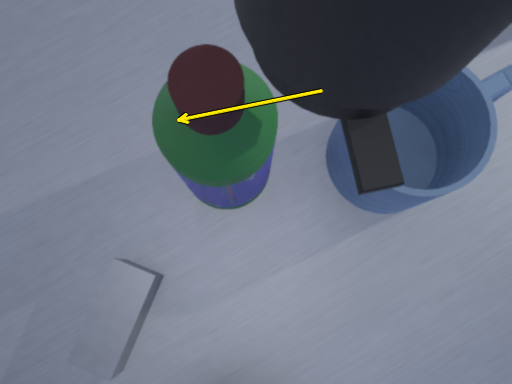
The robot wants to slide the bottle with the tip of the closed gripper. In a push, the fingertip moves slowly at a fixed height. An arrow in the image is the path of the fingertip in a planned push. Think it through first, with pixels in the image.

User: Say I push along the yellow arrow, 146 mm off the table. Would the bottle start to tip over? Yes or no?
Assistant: Center of mass: (221, 143)
Path: (321, 90) to (179, 119)
The push is 146 mm up, and the edge of the base is 29 mm past the center of mass.
Tipping takes table friction over about 0.2, and most tables have more.
Answer: Yes
